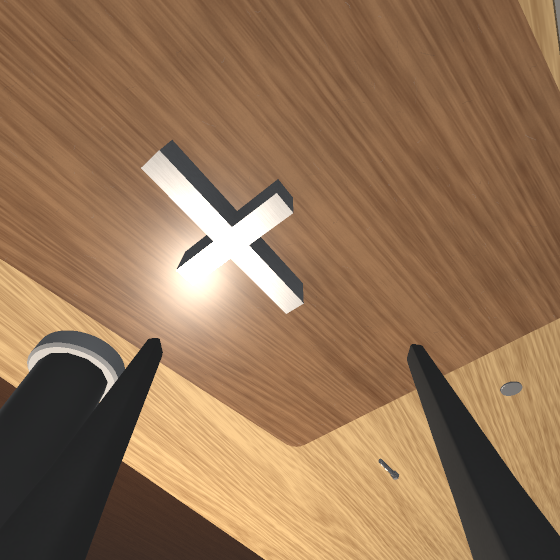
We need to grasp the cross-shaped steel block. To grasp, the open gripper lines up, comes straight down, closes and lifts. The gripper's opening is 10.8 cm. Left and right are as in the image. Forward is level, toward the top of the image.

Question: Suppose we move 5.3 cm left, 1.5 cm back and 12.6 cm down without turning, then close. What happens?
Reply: It's held firmly, and lifts cleanly.

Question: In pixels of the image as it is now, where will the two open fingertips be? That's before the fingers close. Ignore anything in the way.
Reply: [145, 241] and [287, 244]

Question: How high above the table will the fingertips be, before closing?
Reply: 2.2 cm

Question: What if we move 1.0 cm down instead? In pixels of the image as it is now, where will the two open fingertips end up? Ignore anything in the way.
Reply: [168, 330] and [403, 336]

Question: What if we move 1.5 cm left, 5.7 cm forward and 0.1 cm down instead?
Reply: [92, 225] and [397, 231]
